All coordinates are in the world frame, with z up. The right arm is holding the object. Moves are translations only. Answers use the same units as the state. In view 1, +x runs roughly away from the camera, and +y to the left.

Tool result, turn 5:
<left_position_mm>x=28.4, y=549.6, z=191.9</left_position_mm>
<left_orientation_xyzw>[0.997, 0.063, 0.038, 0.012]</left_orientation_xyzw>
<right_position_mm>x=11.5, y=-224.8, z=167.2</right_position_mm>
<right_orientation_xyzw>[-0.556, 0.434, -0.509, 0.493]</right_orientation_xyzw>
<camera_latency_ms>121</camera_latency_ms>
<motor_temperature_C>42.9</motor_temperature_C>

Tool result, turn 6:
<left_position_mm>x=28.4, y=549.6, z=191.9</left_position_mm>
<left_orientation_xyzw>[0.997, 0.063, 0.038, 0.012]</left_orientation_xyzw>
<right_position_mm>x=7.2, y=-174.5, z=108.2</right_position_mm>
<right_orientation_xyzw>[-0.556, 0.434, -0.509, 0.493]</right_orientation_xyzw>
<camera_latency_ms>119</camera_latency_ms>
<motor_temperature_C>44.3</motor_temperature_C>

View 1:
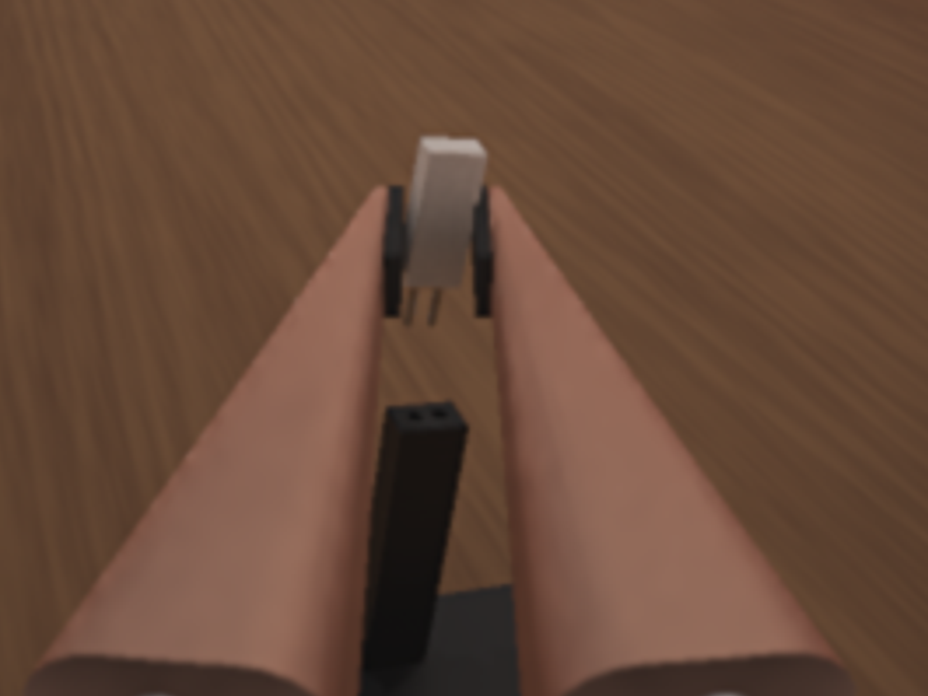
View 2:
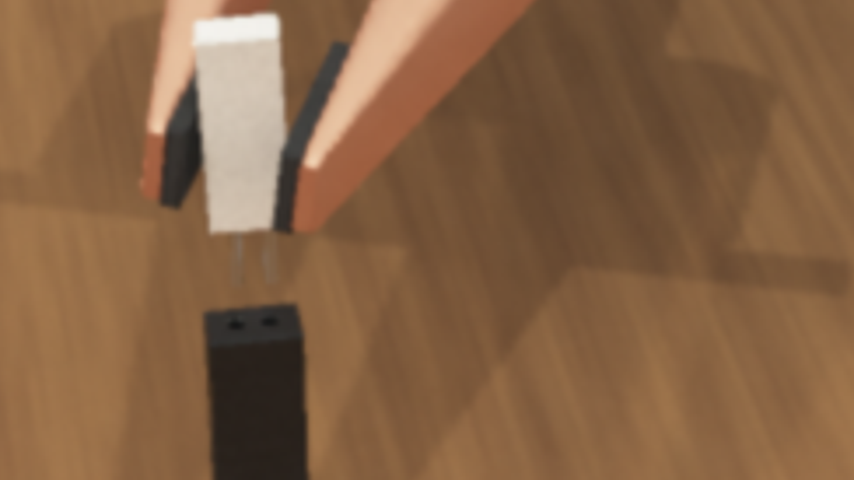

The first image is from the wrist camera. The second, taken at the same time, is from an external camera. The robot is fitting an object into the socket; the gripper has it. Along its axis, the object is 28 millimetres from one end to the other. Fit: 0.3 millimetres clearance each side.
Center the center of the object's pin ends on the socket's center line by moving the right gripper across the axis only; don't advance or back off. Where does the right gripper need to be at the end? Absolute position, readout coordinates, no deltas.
x=-0.3, y=-177.9, z=108.2

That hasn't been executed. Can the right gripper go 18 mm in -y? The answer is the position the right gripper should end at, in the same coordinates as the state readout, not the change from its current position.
x=7.2, y=-192.5, z=108.2

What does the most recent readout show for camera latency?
119 ms
